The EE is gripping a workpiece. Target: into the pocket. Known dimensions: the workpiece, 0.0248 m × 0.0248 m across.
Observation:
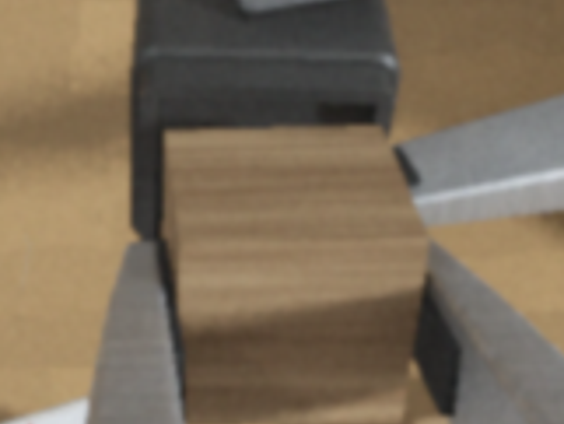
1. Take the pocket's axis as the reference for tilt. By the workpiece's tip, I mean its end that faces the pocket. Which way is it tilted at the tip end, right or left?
left
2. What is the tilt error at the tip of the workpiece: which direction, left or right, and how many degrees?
Left, 6°
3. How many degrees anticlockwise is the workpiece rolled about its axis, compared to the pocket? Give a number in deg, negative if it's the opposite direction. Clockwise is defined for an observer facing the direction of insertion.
0
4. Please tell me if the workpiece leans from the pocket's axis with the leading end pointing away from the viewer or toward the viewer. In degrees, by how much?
Away, 8°
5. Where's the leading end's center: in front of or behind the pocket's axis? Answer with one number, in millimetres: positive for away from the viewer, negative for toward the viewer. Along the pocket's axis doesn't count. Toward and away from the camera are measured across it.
-2.5
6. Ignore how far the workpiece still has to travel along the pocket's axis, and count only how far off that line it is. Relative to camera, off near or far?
Near
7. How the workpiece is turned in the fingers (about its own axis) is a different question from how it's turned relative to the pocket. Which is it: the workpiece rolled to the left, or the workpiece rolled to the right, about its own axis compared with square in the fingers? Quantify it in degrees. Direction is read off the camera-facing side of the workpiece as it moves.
0°
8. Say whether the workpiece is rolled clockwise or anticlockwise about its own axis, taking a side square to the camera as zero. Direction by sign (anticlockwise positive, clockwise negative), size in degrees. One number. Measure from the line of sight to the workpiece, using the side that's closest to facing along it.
-14
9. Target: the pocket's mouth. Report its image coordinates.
[258, 182]
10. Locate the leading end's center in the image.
[267, 218]
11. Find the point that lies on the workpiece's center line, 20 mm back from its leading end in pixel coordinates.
[293, 324]
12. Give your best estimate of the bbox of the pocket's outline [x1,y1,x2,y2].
[152, 97, 377, 260]
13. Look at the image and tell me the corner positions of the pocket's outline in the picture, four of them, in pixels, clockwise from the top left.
[156, 97], [377, 103], [350, 260], [152, 252]
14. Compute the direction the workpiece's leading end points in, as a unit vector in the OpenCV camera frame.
[-0.01, -0.52, 0.85]
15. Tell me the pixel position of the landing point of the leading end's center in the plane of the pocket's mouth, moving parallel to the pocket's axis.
[264, 167]
